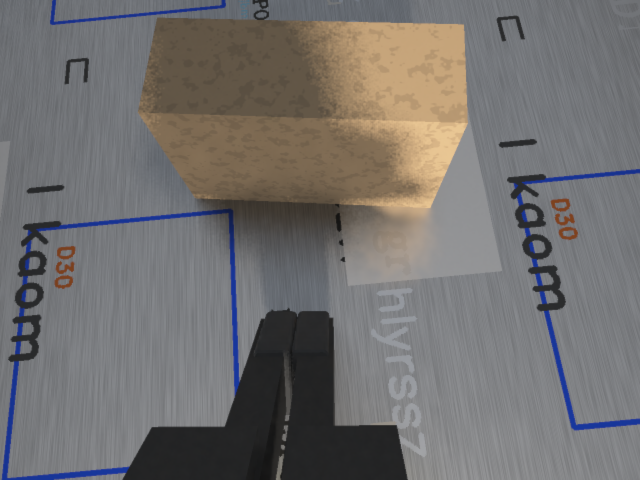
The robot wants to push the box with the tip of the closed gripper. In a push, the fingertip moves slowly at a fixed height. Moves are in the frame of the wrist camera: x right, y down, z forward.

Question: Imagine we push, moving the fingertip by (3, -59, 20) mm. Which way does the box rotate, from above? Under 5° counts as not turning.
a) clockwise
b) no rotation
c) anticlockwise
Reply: b
